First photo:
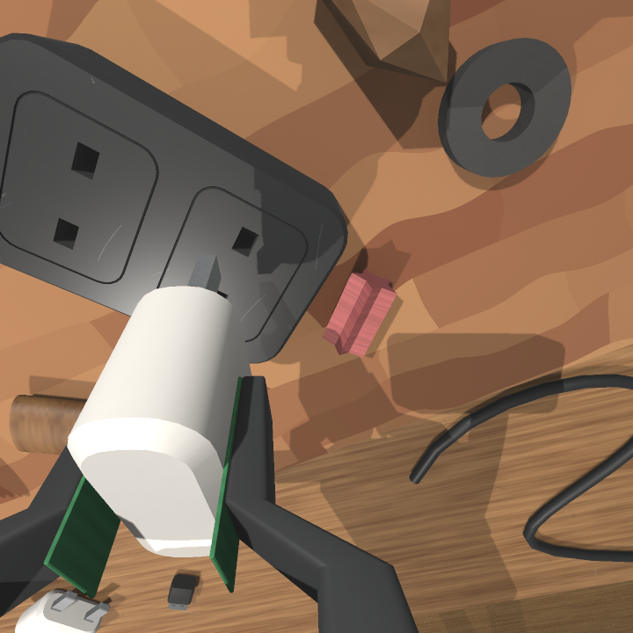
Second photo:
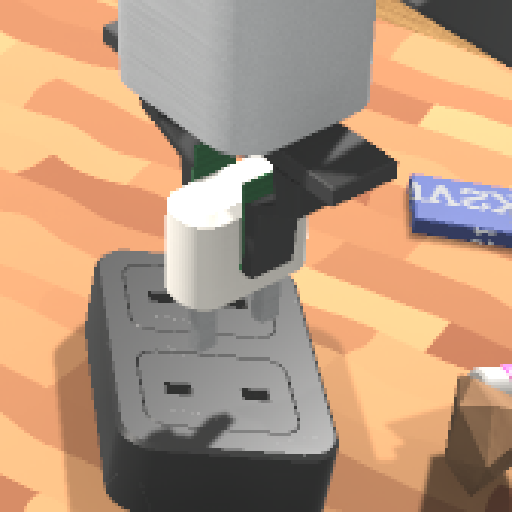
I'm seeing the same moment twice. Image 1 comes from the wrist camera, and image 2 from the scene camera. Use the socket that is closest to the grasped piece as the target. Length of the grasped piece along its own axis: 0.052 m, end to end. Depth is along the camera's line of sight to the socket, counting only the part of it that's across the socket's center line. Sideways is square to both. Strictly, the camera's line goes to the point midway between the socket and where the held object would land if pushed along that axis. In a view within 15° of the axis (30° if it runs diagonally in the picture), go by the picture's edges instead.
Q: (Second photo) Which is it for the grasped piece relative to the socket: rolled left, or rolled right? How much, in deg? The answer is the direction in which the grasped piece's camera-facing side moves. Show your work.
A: Across its leading end, its midline runs from [193, 351] to [273, 312]
Matched to the socket, that would run from [182, 334] to [285, 329]
So it's rolled about 32° right
So: Right, 32°
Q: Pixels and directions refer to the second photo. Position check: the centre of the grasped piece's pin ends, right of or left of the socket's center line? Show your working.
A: Leading end at [233, 332], socket at [217, 391]
Gap along the axis ≈ 20.7 mm
Pushed straight in, it lands at [221, 391]
Its miss has a component of 4.0 px right
Scale that way ≈ 3.61 px/mm
Offset = 4.0 / 3.61 = 1.1 mm
So: Right
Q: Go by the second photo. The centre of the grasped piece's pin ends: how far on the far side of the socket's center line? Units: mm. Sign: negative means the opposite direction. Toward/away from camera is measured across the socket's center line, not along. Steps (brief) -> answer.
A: The second photo: leading end at [233, 332], socket at [217, 391]
The first photo: leading end at [219, 302], socket at [230, 272]
Let g be the gap along the axis, d the offset away from the second photo's camera, and s the offset to the right in the second photo
s ≈ 1.1 mm
In the second photo it looks 17.0 mm out along the axis: 0.81 g + 0.58 d = 17.0
In the first photo it looks 0.0 mm across the axis (right is positive): -0.94 d + 0.35 s = 0.0
Solving: g = 20.7 mm, d = 0.4 mm
So: 0.4
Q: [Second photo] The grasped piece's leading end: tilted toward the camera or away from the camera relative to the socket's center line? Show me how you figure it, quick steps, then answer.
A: Leading end at [233, 332]
50 mm back along its center line: [238, 186]
If it were straight, that would be at [266, 179]
The difference has a component of 10.4 px toward the camera
At about 1.91 px/mm, that's 10.4 / 1.91 = 5.4 mm
Its back end leans asin(5.4 / 50) = 6° that way, so its leading end points away from the camera
So: Away
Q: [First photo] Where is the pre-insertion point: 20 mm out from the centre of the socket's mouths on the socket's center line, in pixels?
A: [218, 304]
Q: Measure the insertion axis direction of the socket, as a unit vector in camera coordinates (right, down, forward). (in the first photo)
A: [-0.04, -0.50, 0.86]
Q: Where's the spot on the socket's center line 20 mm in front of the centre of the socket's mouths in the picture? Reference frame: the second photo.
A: [229, 334]
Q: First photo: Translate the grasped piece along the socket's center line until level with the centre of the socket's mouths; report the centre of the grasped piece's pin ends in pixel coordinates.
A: [231, 269]
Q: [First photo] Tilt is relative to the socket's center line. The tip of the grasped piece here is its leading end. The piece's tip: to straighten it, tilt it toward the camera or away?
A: Away, by 9°.
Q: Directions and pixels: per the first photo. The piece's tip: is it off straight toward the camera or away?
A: Toward, by 9°.
